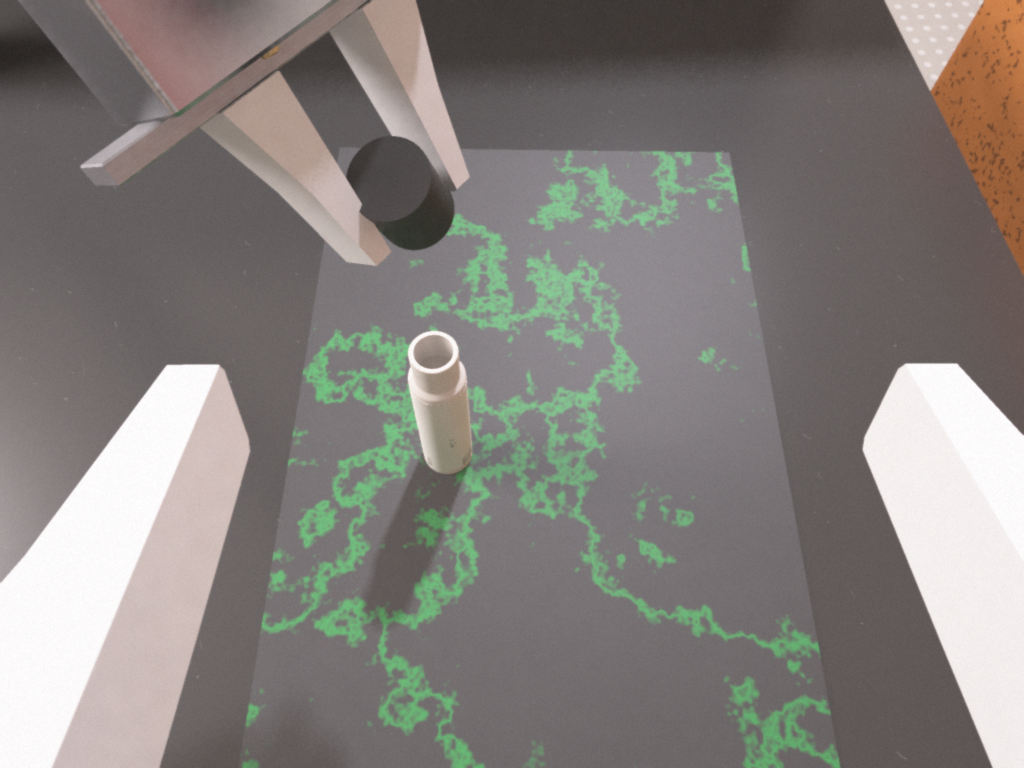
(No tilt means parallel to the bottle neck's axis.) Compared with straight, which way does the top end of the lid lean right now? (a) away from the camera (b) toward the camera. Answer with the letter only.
b

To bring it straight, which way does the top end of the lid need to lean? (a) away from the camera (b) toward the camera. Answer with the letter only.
a

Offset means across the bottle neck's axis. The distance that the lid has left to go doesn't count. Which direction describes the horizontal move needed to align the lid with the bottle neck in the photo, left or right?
Left

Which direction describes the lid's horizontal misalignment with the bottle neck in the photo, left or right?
Right

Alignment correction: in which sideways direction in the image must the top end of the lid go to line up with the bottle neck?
Right
